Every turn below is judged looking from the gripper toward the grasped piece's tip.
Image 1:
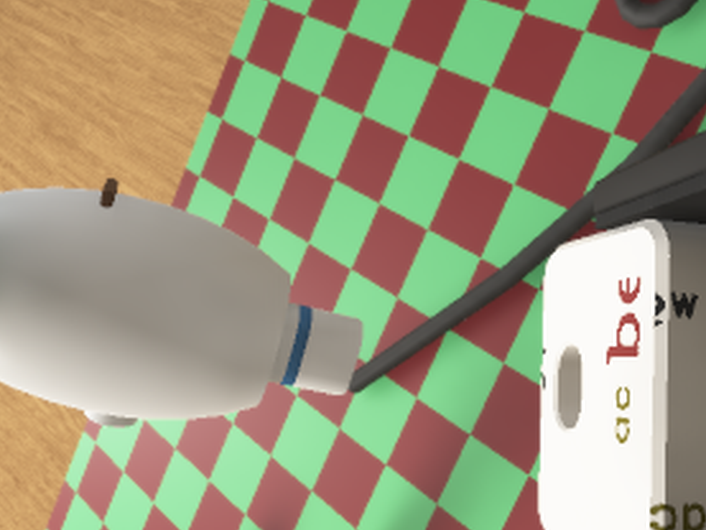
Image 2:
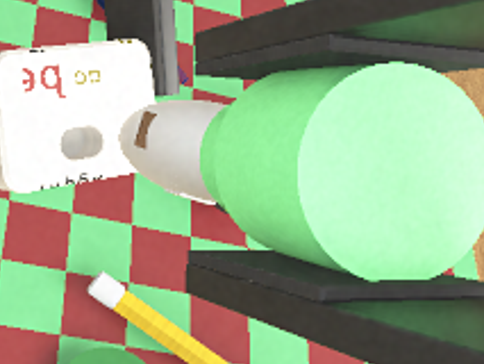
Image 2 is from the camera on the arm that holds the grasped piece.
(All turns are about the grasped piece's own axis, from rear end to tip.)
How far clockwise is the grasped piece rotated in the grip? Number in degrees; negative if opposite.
14

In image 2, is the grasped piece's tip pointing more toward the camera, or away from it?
away

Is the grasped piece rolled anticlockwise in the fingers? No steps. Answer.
no
